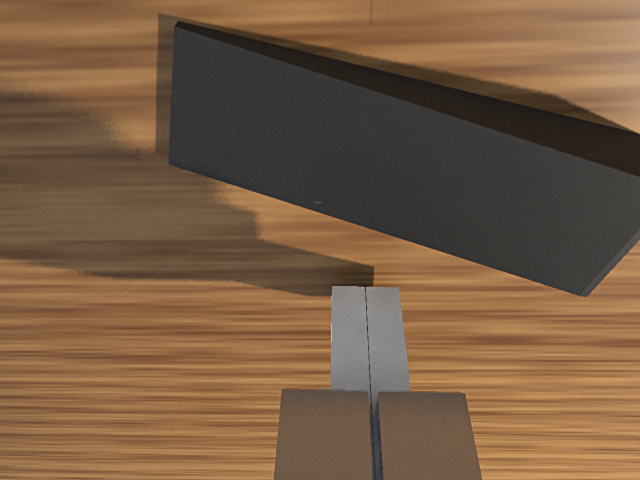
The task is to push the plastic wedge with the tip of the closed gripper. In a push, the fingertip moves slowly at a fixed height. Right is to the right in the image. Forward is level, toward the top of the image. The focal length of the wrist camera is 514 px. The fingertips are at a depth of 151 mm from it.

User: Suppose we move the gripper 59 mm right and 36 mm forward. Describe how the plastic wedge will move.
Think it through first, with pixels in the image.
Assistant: The push goes from (363, 297) to (614, 206).
In the image, it goes mostly right.
The center of mass is at (454, 175). Projected to the push's height, it's at (452, 167).
The push's line passes below the center of mass.
Pushing right, below the center of mass, turns it counterclockwise.
Answer: It slides, and turns counterclockwise by about 20° (seen from above).
